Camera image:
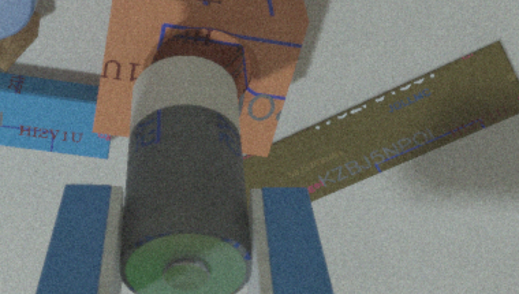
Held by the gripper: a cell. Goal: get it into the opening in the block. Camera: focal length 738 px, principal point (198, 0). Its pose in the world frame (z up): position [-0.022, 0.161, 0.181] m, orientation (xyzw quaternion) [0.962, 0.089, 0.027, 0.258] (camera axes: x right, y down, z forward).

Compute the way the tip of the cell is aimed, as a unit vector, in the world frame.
[-0.03, 0.09, -1.00]
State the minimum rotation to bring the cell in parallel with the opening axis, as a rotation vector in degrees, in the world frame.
[-5, -2, 0]
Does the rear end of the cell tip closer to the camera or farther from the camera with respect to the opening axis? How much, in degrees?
6 deg farther
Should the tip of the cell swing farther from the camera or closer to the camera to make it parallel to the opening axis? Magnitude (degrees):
6 deg farther
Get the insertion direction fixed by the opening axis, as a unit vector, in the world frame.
[0.00, 0.00, -1.00]
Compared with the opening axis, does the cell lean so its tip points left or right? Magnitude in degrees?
1 deg left
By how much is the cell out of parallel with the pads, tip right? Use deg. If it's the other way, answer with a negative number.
-1
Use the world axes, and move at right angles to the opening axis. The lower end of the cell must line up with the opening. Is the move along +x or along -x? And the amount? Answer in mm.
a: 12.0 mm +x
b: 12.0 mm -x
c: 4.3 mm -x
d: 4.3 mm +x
d
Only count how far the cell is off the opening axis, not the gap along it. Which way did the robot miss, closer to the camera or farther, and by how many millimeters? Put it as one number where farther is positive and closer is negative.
-1.0 mm
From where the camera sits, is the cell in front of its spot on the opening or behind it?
in front
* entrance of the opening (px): (201, 76)
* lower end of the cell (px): (184, 94)
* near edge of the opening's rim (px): (201, 33)
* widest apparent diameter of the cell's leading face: 104 px
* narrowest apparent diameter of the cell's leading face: 77 px
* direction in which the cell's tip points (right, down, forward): [-0.02, -0.58, 0.81]
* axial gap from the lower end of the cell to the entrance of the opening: 9.2 mm
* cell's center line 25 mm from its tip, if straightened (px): (183, 164)
